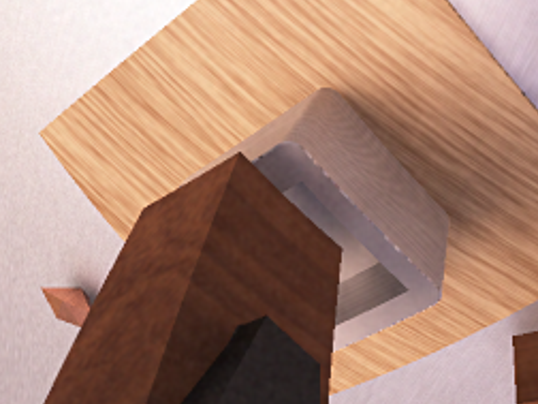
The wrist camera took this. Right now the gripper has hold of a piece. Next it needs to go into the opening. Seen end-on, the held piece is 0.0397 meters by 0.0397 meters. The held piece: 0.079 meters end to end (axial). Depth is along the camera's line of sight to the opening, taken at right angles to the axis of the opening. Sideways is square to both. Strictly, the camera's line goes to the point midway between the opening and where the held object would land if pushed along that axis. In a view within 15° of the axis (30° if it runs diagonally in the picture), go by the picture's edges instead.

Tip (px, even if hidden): (240, 229)
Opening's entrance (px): (299, 269)
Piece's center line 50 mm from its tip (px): (197, 369)
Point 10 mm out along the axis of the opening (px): (290, 289)
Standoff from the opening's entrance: 9.9 mm
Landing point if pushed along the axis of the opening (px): (252, 212)
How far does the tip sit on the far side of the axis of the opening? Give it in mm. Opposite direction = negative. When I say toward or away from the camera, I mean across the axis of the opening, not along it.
-11.6
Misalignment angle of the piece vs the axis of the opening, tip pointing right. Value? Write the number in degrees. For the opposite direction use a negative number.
-10
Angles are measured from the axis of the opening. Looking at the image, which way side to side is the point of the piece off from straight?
Left
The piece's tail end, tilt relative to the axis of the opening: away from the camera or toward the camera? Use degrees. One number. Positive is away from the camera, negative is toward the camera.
3
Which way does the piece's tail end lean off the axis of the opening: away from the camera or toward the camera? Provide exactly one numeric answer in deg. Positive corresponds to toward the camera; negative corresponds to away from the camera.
-3
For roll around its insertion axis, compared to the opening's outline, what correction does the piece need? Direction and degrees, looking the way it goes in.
Counterclockwise 2°
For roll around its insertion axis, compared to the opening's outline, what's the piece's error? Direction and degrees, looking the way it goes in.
Clockwise 2°
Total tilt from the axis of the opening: 10°
